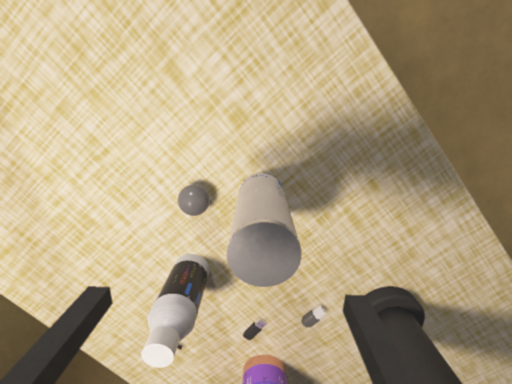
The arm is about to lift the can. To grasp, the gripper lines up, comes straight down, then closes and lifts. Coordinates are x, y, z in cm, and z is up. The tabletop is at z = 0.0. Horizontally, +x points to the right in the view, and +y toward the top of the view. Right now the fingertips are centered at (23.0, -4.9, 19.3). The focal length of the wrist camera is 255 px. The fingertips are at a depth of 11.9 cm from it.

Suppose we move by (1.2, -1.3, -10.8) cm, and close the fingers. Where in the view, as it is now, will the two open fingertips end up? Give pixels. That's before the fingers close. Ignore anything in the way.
(194, 219) and (315, 224)

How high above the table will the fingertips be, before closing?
8.6 cm

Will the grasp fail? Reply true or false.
false
